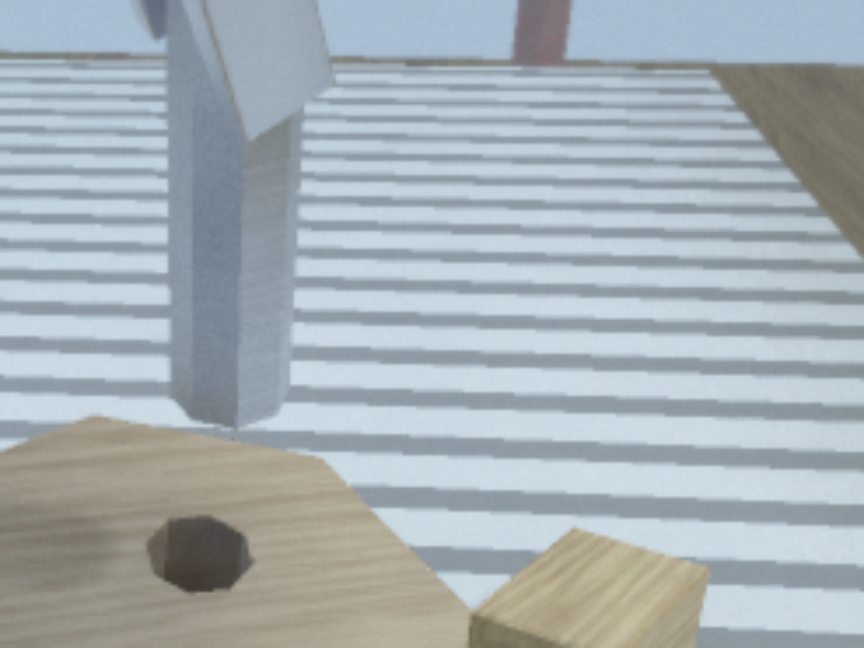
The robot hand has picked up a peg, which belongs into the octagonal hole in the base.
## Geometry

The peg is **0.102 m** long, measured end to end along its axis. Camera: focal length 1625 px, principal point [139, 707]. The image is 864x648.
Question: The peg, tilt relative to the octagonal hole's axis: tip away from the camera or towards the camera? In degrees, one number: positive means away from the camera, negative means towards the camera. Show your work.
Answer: If it were straight, the peg would be seen about 49° from end-on
It's seen about 55° from end-on
Its rear end leans 55 - 49 = 6° away from the camera, so its tip points towards the camera
=> -6

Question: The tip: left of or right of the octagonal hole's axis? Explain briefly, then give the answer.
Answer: Tip at [229, 395], octagonal hole at [199, 552]
Gap along the axis ≈ 39.7 mm
Pushed straight in, it lands at [209, 555]
Its miss has a component of 10.3 px right
Scale that way ≈ 5.25 px/mm
Offset = 10.3 / 5.25 = 2.0 mm
=> Right

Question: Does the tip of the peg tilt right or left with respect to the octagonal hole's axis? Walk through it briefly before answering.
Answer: Tip at [229, 395]
30 mm back along its center line: [233, 236]
If it were straight, that would be at [248, 249]
The difference has a component of 16.8 px left
At about 6.36 px/mm, that's 16.8 / 6.36 = 2.6 mm
Its rear end leans asin(2.6 / 30) = 5° that way, so its tip points right
=> Right
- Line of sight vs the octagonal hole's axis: 44°
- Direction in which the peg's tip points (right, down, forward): [0.02, 0.70, 0.72]
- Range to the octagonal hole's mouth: 31.1 cm
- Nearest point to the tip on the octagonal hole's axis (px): [218, 393]
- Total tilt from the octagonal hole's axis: 8°
